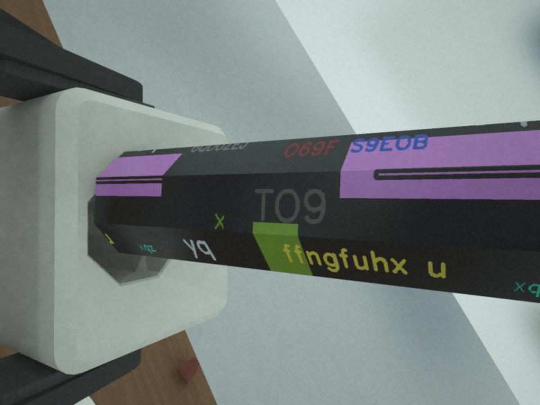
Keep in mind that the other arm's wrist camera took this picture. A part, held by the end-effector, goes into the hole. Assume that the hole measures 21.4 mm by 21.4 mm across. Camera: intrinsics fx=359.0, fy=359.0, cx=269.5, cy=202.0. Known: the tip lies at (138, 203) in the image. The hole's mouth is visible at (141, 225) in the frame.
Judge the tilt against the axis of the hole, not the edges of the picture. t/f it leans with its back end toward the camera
false
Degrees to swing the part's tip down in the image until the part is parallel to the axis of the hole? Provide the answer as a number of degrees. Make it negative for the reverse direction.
0
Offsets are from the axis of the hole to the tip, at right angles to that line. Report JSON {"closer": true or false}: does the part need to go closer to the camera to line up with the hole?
{"closer": false}
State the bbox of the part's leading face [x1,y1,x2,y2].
[94, 152, 173, 252]
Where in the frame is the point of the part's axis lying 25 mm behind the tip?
(249, 205)
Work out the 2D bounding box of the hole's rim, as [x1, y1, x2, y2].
[89, 169, 180, 282]
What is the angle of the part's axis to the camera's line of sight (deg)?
42
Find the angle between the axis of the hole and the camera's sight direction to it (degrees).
39
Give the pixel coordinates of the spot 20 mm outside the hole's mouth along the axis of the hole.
(221, 230)
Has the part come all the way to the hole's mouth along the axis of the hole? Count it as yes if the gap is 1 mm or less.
yes
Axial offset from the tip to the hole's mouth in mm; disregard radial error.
0.6 mm
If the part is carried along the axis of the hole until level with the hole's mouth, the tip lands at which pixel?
(136, 203)
